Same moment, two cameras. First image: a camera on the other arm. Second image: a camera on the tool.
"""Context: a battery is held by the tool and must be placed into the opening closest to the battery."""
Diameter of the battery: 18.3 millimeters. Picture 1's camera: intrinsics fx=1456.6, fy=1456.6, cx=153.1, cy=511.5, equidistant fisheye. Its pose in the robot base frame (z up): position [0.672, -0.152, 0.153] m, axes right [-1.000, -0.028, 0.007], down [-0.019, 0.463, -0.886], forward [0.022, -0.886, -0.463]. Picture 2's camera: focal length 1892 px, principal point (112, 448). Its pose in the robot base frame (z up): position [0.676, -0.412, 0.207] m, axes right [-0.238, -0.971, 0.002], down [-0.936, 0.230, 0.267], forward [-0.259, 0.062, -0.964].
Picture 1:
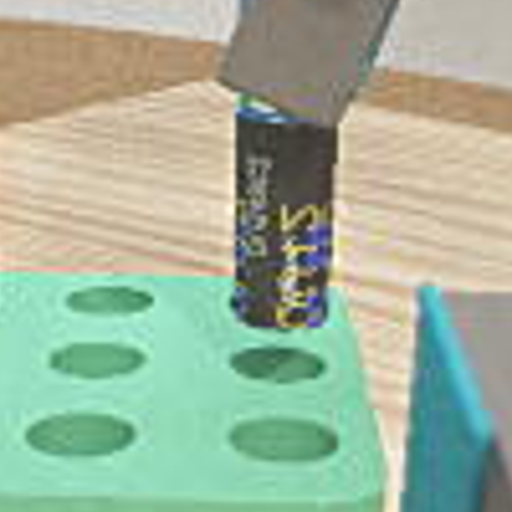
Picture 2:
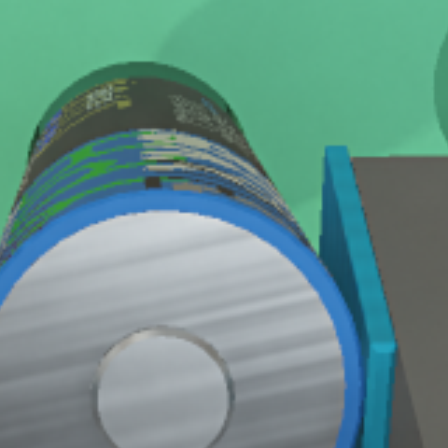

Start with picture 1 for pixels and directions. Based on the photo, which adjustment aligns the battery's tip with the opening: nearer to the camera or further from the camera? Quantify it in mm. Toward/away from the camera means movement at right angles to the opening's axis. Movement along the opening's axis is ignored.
0 mm
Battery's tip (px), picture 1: (280, 315)
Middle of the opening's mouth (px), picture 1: (277, 364)
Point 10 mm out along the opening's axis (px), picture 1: (279, 314)
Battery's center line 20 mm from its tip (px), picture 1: (284, 213)
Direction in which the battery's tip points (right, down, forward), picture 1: [-0.01, 0.89, 0.47]
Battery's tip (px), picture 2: (141, 195)
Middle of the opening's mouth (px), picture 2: (139, 176)
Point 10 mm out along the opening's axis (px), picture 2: (141, 193)
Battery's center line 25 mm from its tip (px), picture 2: (146, 247)
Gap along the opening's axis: 10 mm
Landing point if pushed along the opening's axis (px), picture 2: (139, 178)
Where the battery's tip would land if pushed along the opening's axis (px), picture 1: (278, 364)
